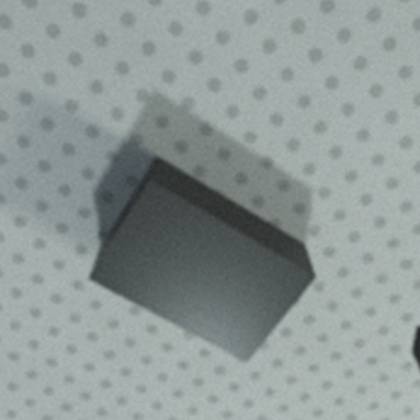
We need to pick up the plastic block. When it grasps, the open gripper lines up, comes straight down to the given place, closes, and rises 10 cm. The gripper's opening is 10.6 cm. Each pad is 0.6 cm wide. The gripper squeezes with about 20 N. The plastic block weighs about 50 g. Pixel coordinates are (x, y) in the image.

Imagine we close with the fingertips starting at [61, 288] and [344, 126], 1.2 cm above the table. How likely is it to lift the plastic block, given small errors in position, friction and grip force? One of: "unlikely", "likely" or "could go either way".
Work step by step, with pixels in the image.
Way in: clear.
The fingers overlap it by 1.1 cm from their tips.
Width at the pads: 4.1 cm
Once gripped, the pads press on it about 15° from head-on.
Weight: about 50 g
Center of mass: [202, 260], 1.8 cm horizontally from the middle of where it's gripped
The pads can hold that.
Answer: likely
